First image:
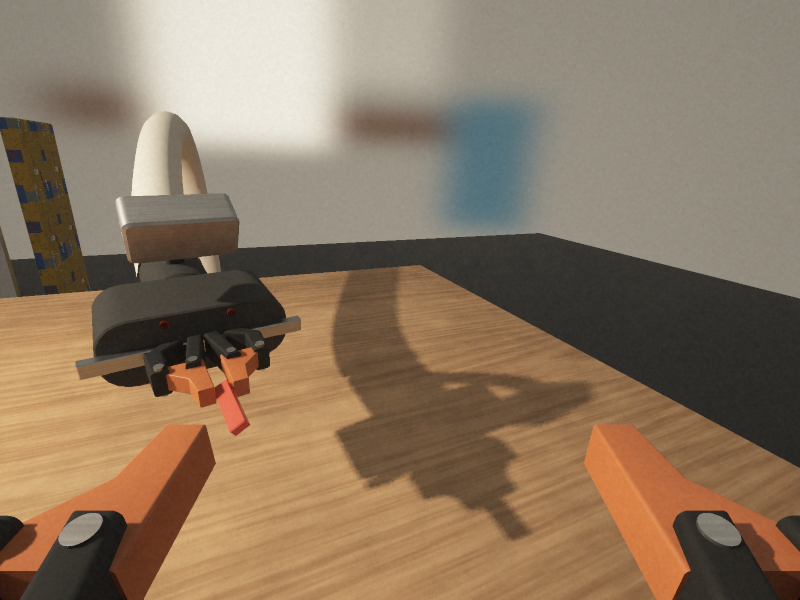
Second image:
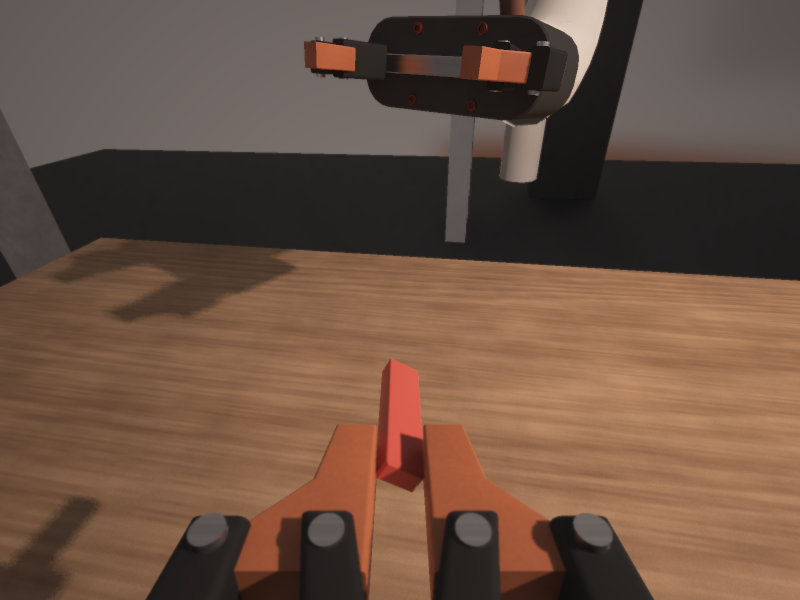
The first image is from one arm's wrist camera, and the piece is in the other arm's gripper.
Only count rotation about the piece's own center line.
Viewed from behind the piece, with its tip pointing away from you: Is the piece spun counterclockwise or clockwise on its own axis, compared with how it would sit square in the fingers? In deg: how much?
clockwise, 29 degrees
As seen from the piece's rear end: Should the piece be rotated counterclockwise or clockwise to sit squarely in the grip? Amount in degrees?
counterclockwise, 29 degrees
